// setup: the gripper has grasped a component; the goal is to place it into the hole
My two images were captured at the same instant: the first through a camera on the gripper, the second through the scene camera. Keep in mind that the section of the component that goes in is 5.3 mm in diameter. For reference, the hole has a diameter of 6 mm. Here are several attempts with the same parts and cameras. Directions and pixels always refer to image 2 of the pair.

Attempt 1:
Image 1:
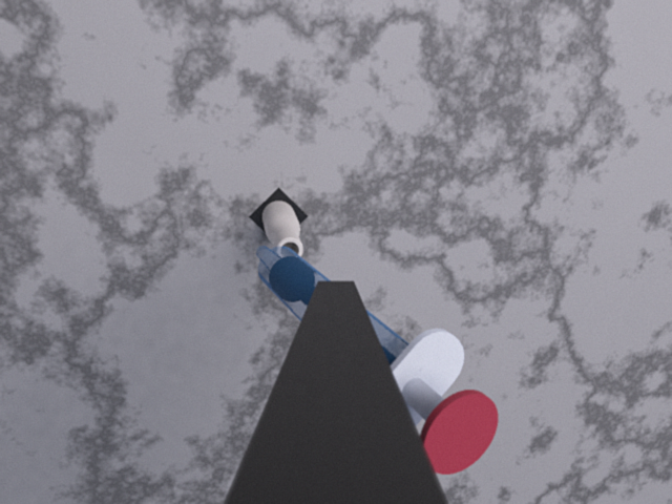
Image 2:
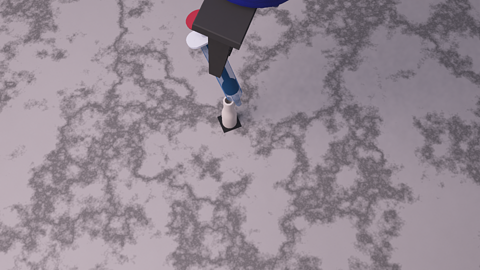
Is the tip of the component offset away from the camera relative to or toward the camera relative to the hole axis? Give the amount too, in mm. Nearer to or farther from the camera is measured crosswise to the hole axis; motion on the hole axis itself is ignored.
Toward, 4 mm

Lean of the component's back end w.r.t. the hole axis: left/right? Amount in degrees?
Left, 14°
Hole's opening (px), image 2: (228, 100)

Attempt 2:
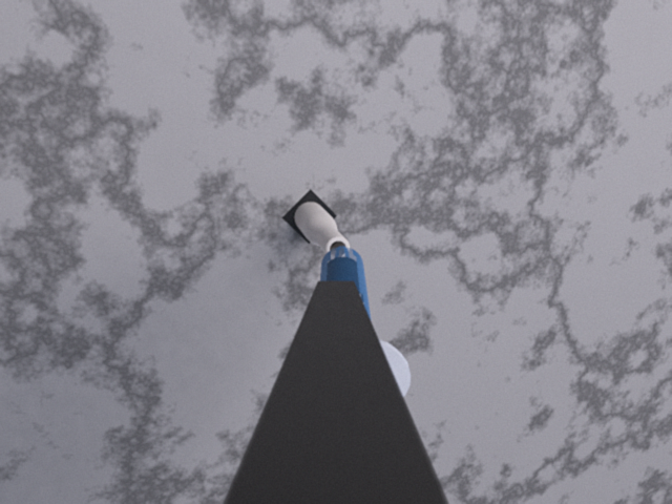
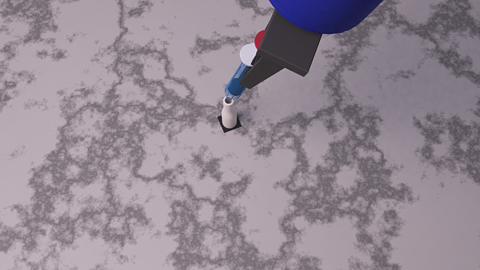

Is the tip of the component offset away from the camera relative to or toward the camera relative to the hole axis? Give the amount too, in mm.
Toward, 2 mm

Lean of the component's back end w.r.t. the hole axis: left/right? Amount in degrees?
Right, 14°
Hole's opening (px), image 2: (228, 100)
